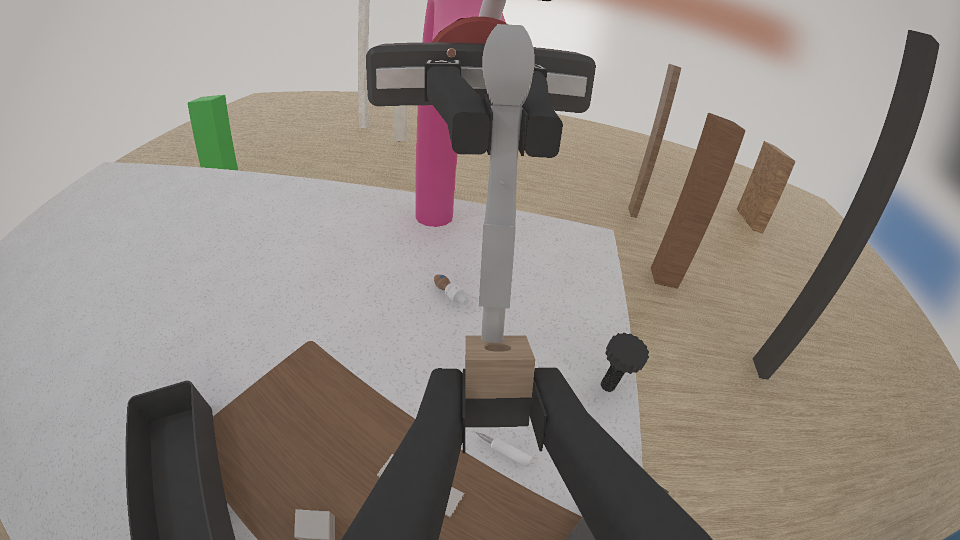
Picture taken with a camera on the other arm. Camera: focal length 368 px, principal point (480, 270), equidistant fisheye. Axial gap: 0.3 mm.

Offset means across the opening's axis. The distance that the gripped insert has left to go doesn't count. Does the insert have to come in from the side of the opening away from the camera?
Yes

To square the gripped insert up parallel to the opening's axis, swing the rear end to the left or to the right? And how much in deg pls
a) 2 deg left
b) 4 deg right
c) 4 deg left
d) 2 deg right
a

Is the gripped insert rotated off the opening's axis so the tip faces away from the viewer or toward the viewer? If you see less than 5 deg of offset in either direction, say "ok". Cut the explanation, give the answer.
ok

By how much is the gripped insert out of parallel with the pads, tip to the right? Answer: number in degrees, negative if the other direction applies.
-2

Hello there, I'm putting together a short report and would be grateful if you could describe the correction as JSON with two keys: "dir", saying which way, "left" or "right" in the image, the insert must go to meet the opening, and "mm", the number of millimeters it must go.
{"dir": "right", "mm": 1.9}

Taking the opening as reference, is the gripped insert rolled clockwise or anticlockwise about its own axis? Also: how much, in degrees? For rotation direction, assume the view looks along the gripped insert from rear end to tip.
7 deg clockwise
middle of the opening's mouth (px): (498, 346)
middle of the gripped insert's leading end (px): (492, 340)
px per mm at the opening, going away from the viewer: 1.4
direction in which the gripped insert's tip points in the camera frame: [-0.05, 0.97, 0.22]
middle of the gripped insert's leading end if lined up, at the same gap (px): (498, 346)
